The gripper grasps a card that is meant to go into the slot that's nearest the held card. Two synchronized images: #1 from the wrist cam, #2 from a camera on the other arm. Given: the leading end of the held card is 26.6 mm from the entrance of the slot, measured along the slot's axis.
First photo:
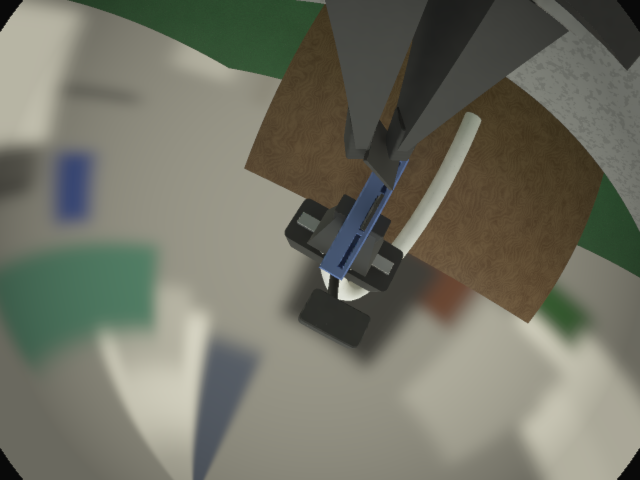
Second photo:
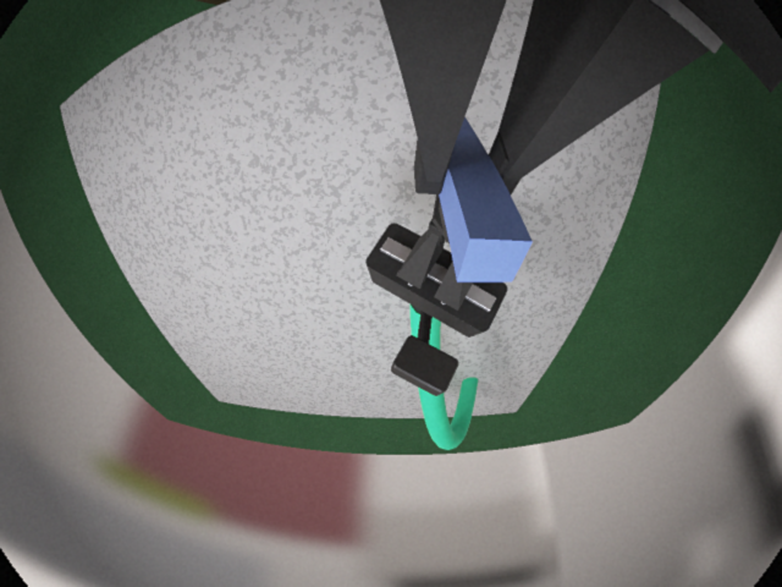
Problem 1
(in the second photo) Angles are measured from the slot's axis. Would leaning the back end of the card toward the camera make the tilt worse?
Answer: No
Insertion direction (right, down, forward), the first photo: [0.14, -0.06, 0.99]
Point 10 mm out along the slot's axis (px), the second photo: [438, 175]
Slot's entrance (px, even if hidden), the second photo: [440, 158]

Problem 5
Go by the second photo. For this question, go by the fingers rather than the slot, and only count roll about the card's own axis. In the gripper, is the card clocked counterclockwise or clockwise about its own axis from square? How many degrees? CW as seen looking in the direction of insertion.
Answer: 23.8° clockwise

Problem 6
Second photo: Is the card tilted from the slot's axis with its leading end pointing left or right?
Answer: Left

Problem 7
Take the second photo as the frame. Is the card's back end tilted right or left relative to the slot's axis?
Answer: Right
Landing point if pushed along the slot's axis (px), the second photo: [442, 161]
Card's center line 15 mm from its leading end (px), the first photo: [385, 157]

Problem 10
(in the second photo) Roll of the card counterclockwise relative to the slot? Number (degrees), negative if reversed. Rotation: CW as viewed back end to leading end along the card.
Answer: 15.7

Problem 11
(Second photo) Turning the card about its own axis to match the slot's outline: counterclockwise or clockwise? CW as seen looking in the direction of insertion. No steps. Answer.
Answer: Clockwise

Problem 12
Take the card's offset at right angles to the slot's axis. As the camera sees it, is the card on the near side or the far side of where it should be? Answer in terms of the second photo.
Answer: the near side
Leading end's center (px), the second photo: [436, 203]
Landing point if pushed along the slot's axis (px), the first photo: [388, 179]
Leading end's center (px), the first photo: [395, 171]
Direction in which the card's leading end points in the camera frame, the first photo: [0.59, 0.24, 0.77]
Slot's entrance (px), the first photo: [391, 176]
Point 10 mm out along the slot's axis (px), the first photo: [393, 173]

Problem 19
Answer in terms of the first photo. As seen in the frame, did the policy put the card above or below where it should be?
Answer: Below

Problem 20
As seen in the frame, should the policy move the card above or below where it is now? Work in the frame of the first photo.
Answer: Above
